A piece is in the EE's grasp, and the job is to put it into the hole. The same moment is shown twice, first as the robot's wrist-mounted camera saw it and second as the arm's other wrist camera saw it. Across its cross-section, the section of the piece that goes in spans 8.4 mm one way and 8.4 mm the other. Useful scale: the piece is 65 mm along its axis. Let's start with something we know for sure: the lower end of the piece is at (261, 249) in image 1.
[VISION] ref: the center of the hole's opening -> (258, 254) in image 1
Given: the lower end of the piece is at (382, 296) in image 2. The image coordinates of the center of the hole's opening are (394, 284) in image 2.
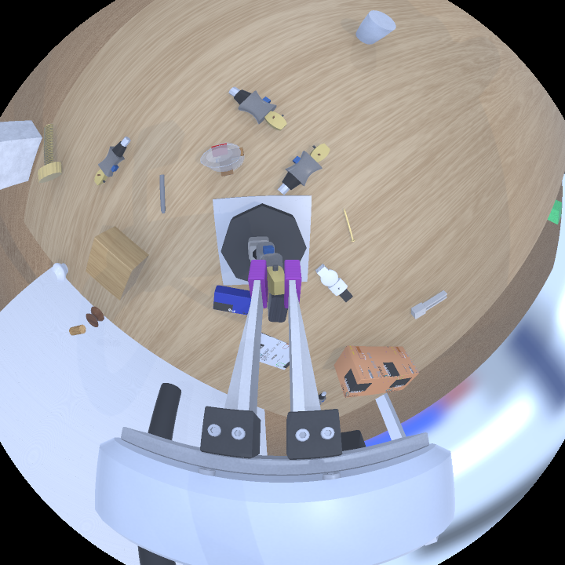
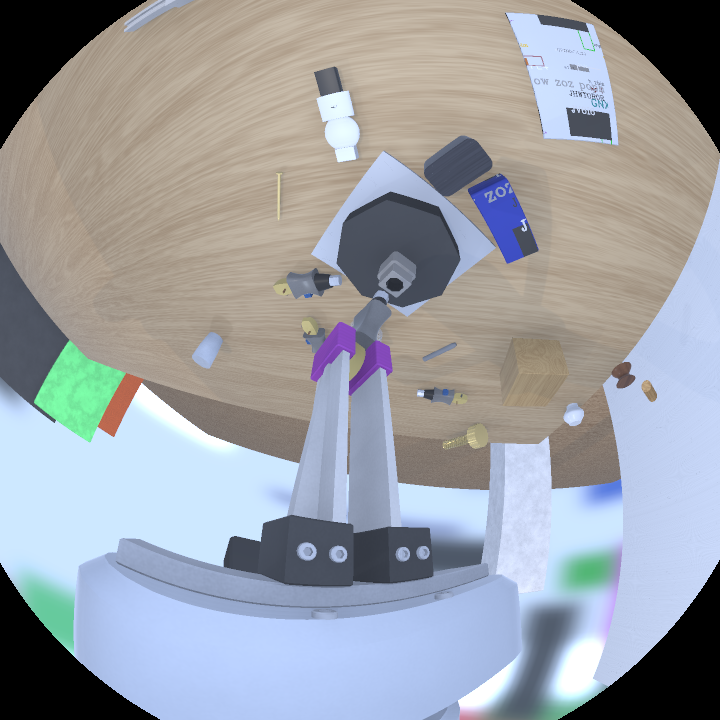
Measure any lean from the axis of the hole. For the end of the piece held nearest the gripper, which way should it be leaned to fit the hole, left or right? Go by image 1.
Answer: left

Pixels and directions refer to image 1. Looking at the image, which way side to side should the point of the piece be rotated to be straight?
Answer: Right

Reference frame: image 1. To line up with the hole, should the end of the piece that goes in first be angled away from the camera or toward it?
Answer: toward

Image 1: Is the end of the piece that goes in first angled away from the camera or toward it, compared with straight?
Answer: away

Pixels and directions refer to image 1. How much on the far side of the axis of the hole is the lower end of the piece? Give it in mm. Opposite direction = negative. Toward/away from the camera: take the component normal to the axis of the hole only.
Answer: -7.2

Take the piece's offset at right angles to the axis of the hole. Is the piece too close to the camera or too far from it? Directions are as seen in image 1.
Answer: Too close

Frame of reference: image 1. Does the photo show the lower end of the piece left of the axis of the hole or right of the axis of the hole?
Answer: right

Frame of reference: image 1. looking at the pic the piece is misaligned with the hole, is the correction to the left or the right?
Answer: to the left
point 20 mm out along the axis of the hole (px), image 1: (258, 263)
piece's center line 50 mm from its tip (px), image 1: (273, 276)
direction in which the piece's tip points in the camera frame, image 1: [-0.23, -0.45, 0.86]
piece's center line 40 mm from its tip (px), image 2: (359, 341)
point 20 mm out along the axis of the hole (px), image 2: (390, 306)
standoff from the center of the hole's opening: 7.5 mm
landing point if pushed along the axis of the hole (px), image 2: (383, 288)
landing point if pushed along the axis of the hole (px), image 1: (261, 246)
